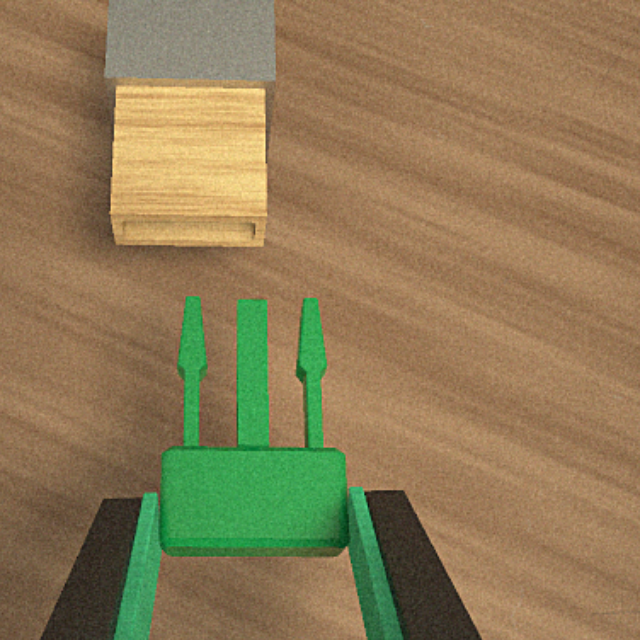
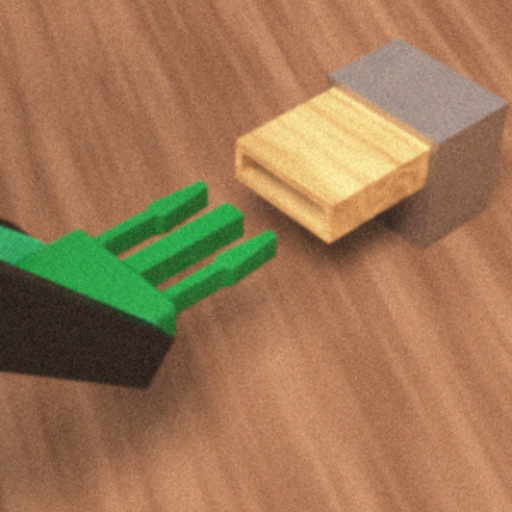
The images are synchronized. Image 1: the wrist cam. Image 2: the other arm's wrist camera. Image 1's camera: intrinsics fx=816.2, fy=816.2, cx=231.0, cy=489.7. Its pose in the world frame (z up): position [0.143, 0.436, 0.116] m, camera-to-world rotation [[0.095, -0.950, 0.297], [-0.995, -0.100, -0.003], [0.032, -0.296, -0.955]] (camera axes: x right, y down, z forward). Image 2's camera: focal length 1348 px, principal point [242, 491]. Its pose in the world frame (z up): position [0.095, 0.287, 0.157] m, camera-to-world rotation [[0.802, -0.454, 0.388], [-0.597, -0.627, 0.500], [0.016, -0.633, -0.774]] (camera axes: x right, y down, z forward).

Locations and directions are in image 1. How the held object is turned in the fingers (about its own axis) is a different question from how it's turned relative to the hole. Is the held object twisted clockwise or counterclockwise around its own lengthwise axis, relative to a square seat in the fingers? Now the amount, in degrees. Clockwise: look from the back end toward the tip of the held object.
clockwise, 4°
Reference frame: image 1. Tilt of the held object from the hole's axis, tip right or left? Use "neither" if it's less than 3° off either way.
neither
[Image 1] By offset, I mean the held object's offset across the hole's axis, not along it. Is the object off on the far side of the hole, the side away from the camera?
No
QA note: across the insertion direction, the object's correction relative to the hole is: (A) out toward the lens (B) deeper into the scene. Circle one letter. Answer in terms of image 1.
B
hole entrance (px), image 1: [189, 230]
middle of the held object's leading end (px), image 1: [251, 305]
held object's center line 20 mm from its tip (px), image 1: [252, 426]
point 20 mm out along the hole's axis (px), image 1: [187, 334]
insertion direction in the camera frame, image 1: [0.00, -0.96, 0.30]
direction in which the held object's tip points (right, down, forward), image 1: [0.00, -0.95, 0.30]
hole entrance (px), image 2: [282, 191]
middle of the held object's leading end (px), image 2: [237, 217]
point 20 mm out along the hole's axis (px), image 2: [203, 236]
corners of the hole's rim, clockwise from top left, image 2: [241, 151], [325, 208], [323, 232], [241, 174]
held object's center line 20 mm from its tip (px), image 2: [149, 267]
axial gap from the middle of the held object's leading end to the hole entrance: 20.6 mm
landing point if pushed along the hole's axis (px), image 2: [322, 169]
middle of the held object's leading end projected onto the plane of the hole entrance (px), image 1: [250, 191]
